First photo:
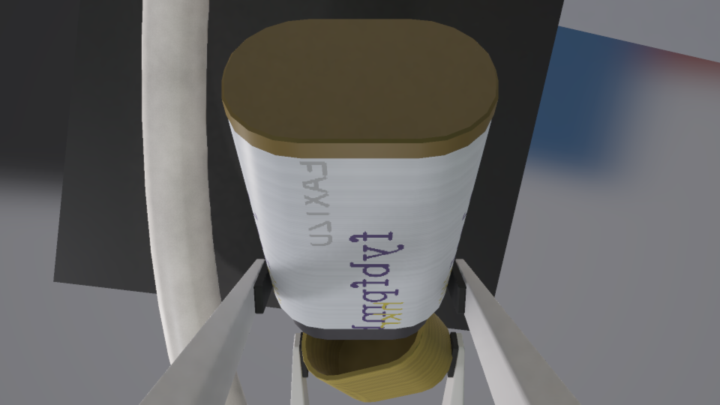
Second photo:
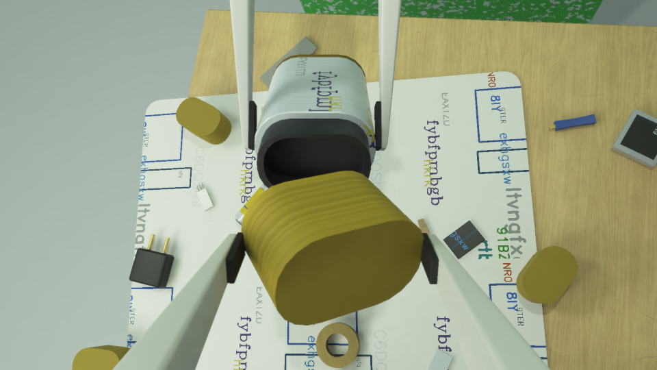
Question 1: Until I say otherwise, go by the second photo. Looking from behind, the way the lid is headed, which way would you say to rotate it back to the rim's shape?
Counterclockwise.

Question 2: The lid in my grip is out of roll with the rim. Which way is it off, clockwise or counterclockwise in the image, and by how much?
Clockwise, by 3°.

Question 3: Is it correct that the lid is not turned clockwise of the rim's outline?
No

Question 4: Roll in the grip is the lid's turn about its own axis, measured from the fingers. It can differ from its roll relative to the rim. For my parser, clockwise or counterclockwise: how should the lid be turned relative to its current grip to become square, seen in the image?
counterclockwise

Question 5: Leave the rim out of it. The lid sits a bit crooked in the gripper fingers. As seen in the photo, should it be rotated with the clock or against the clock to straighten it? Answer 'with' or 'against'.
against

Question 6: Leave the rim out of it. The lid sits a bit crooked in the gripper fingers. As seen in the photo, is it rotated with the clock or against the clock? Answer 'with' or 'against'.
with

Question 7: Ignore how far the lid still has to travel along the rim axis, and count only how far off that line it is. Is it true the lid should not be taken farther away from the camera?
Yes

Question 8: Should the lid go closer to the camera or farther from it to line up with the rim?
Closer

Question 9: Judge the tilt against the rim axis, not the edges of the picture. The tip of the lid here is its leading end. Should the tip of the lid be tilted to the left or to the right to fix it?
The tip should be tilted to the right.
